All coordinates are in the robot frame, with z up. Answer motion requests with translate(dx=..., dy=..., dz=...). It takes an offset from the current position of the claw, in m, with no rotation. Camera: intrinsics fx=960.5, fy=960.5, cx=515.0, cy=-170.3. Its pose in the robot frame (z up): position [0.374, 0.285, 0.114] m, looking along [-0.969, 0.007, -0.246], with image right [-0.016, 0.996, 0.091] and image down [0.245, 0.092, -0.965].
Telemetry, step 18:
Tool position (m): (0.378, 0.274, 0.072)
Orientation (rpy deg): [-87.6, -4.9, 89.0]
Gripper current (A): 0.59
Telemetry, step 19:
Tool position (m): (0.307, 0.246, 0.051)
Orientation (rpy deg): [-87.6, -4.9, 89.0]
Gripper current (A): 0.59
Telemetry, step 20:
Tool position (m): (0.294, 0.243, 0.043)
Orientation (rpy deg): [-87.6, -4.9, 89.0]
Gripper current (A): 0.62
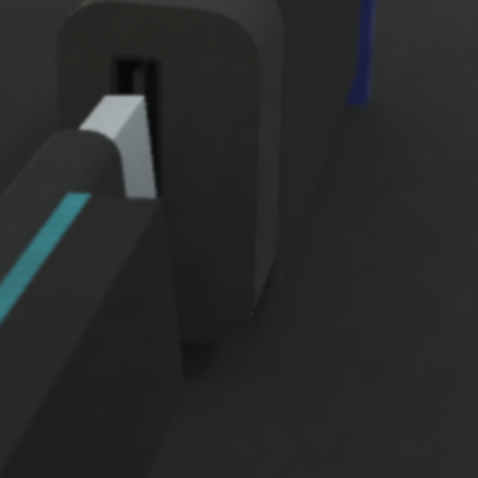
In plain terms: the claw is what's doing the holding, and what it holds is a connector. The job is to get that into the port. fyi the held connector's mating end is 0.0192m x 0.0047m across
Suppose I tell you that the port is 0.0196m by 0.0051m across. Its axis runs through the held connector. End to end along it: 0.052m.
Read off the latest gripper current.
0.62 A

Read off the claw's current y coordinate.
0.243 m

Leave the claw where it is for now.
translate(dx=0.000, dy=0.000, dz=0.000)

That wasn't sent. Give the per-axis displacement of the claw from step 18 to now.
(-0.084, -0.031, -0.029)

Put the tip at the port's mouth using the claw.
translate(dx=-0.008, dy=-0.003, dz=0.000)
